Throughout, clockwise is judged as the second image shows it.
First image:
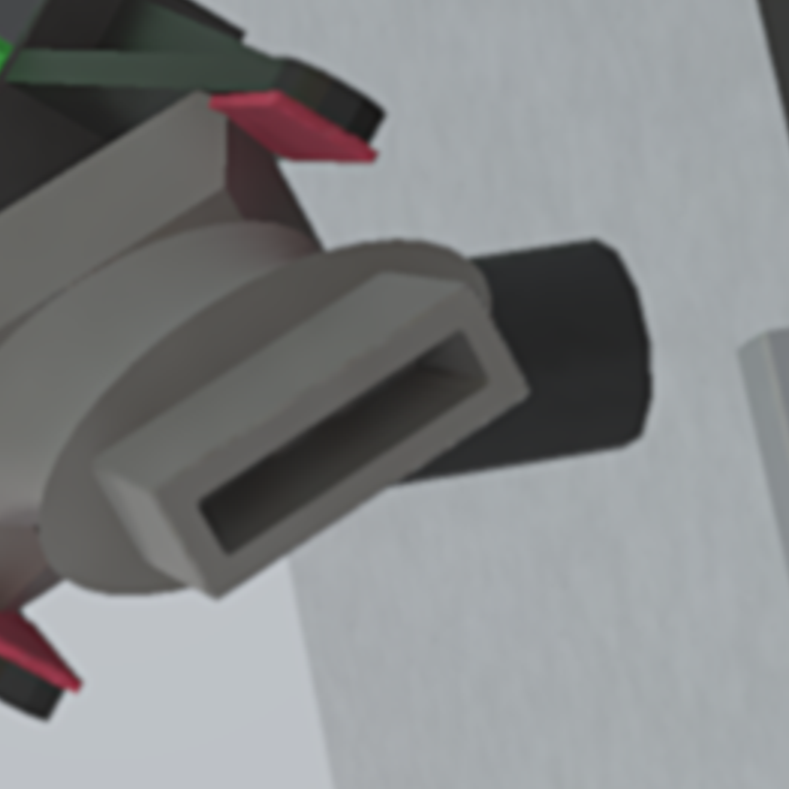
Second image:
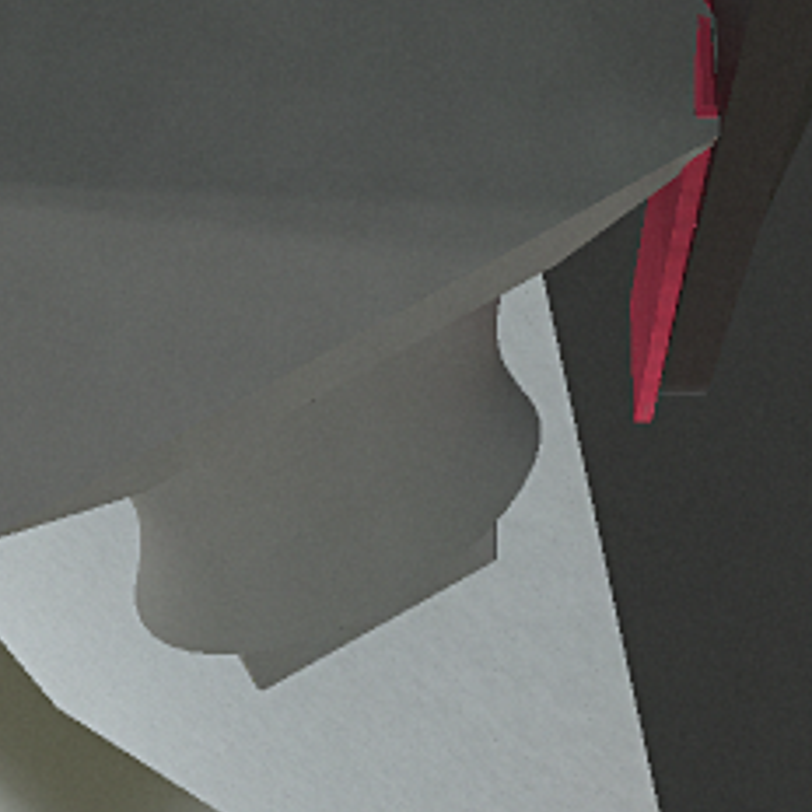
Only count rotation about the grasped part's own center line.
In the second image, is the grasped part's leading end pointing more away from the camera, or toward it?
away

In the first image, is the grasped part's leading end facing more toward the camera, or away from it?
toward

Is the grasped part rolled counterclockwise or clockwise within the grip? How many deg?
30° counterclockwise
